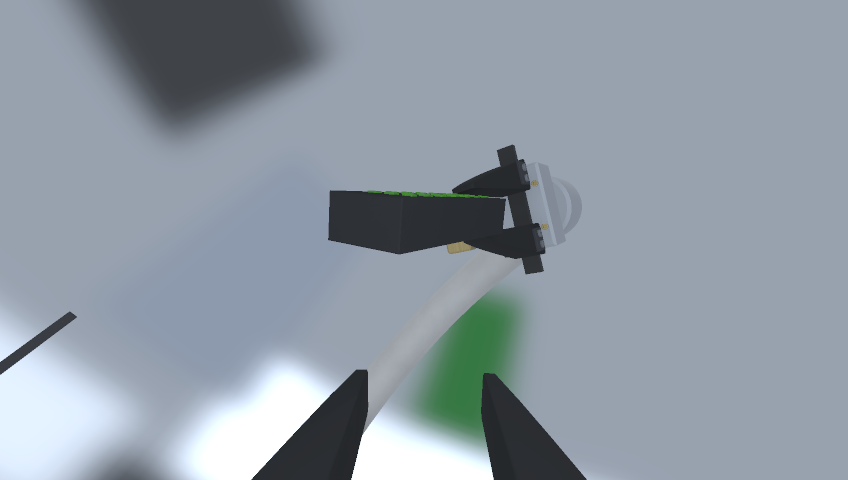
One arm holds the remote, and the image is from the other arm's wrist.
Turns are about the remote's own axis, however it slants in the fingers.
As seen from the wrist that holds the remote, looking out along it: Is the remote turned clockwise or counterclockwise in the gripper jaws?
counterclockwise

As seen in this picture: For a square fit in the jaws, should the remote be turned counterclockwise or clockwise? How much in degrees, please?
20° counterclockwise

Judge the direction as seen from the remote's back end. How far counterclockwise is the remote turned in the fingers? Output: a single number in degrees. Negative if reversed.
20

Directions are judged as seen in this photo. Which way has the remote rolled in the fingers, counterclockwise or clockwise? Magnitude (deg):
20° clockwise
